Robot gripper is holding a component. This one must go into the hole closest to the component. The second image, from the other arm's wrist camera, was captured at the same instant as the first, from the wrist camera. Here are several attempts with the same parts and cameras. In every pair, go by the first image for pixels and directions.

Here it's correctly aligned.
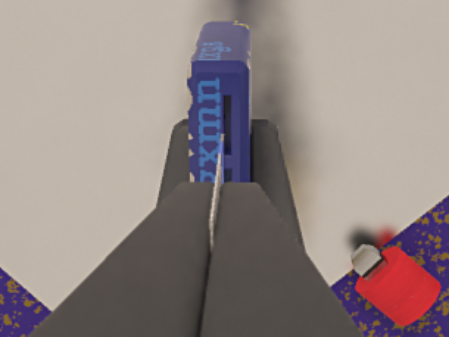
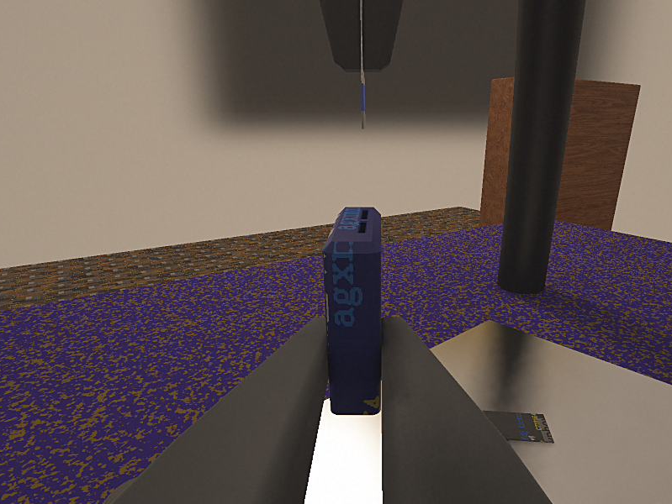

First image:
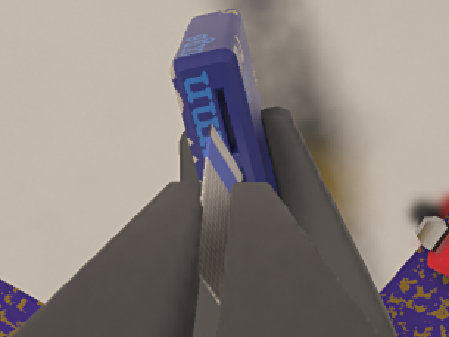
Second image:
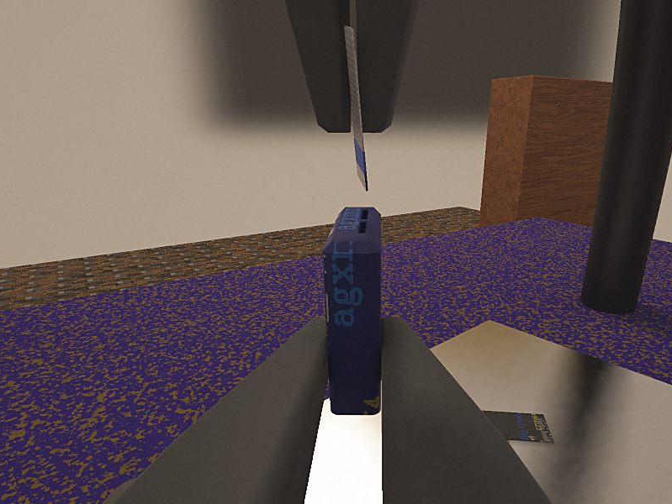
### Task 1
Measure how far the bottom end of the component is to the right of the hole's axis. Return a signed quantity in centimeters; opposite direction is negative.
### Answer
0.0
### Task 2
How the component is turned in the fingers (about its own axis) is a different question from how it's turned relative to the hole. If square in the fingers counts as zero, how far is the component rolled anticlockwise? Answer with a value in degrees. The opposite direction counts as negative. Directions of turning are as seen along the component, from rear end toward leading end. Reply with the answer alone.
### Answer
+25.2
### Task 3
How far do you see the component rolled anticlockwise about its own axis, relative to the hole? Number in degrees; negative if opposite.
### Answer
+12.3
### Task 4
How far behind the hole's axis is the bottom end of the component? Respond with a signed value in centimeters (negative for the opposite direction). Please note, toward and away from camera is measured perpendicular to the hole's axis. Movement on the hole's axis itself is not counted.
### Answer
+0.2
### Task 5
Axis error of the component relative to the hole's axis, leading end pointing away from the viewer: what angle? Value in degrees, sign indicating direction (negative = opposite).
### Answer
-15.0
